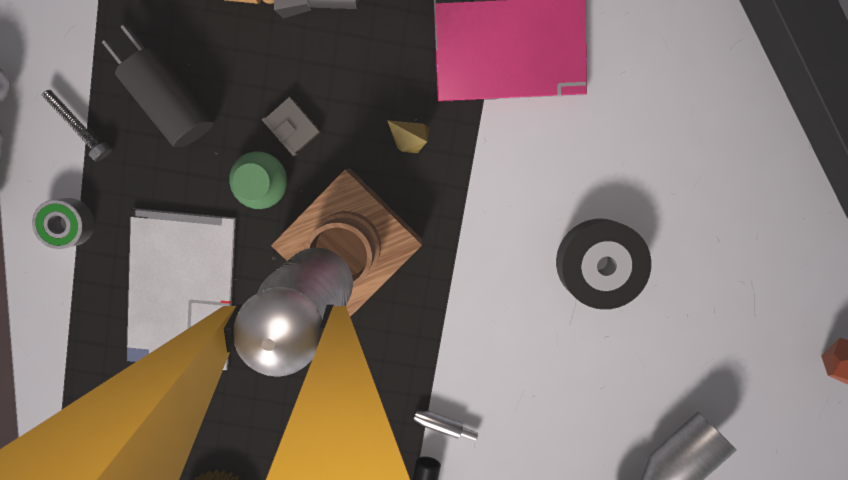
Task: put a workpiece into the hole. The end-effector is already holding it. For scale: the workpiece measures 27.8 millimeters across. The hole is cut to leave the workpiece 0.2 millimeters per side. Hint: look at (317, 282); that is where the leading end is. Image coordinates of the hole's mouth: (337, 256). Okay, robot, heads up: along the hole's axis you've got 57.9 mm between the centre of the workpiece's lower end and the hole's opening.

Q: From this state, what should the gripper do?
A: It's lined up and straight, so guide it straight in.
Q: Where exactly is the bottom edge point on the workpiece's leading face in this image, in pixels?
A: (317, 316)
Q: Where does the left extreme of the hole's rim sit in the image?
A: (308, 256)
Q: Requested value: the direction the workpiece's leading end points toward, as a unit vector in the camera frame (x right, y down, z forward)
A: [0.00, -0.15, 0.99]
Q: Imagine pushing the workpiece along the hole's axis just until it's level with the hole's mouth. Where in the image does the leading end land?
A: (337, 256)
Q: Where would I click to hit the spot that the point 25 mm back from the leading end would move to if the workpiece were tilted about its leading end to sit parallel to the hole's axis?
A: (304, 298)
